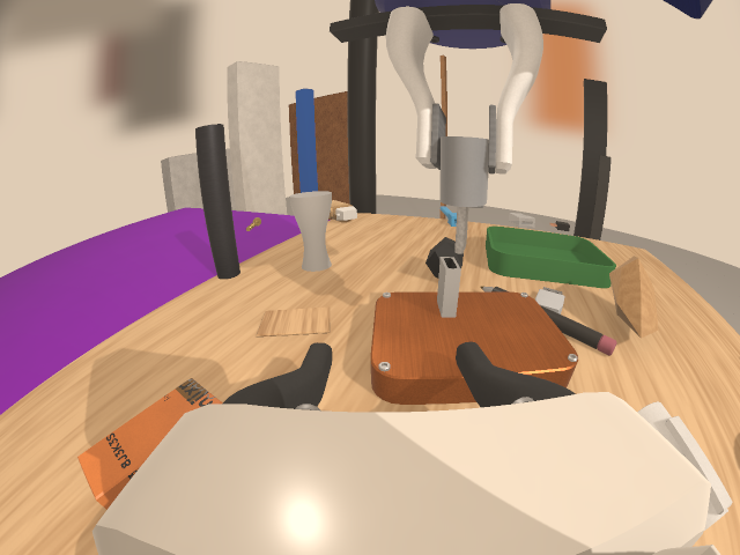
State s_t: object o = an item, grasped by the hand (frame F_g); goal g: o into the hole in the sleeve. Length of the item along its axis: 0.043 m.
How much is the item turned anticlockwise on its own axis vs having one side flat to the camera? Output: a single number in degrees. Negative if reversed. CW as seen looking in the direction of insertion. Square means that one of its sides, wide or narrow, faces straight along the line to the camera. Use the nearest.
-6
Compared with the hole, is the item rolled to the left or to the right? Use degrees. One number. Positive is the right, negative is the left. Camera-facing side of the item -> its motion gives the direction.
-19
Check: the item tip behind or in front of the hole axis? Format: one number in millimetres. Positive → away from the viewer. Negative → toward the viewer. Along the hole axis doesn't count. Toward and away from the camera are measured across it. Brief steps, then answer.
Lower end at [460, 248], hole at [450, 262]
Gap along the axis ≈ 11.5 mm
Pushed straight in, it lands at [458, 275]
Its miss has a component of 11.7 px toward the viewer
Scale that way ≈ 0.84 px/mm
Offset = 11.7 / 0.84 = 13.9 mm
Answer: -13.9
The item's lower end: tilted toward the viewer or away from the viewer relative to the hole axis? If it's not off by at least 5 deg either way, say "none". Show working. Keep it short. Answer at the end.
If it were straight, the item would be seen about 73° from end-on
It's seen about 71° from end-on
Its upper end leans 73 - 71 = 2° toward the viewer, so its lower end points away from the viewer
Answer: none
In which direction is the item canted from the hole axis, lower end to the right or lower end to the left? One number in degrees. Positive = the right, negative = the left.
0
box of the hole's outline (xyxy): [444, 257, 456, 268]
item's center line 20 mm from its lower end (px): [463, 198]
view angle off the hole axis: 70 deg
